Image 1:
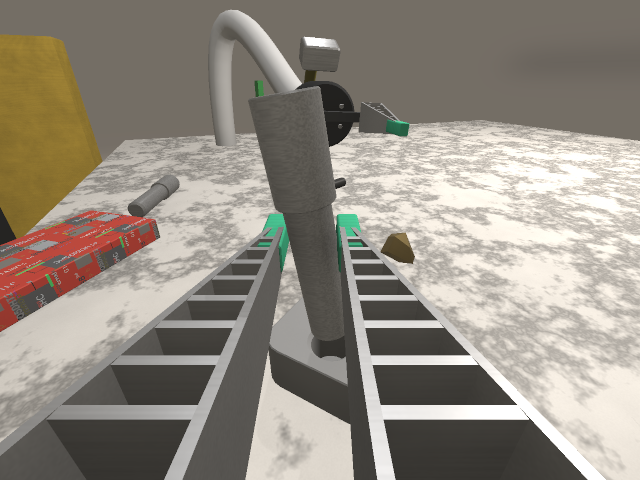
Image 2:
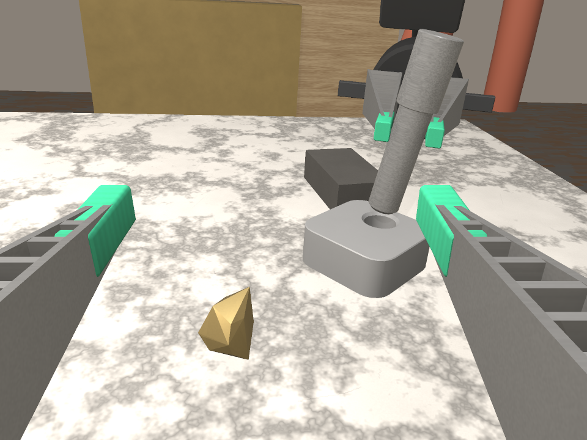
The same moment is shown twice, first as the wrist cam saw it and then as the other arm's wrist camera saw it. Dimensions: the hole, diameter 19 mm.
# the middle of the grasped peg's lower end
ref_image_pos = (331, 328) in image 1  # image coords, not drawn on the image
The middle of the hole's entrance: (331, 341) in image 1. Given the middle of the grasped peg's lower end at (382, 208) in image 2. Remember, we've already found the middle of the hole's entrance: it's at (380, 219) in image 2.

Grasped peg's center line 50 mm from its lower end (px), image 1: (311, 230)
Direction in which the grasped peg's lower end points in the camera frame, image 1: [0.16, 0.88, 0.45]
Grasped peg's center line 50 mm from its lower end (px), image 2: (409, 127)
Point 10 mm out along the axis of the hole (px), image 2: (382, 204)
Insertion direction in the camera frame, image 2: [-0.05, 0.89, 0.45]
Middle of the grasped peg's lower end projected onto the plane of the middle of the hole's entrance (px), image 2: (380, 219)
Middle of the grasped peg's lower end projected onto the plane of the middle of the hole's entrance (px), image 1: (331, 341)
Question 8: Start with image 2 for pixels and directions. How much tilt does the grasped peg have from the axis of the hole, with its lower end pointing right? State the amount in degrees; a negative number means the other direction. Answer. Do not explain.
-9
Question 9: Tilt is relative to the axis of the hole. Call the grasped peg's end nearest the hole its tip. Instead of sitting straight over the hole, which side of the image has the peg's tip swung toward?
Left
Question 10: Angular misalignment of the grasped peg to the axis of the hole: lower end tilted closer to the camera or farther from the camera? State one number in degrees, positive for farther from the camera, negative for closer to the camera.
0
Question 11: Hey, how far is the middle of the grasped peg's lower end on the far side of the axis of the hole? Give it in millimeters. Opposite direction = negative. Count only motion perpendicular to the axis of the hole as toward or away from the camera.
-0.1
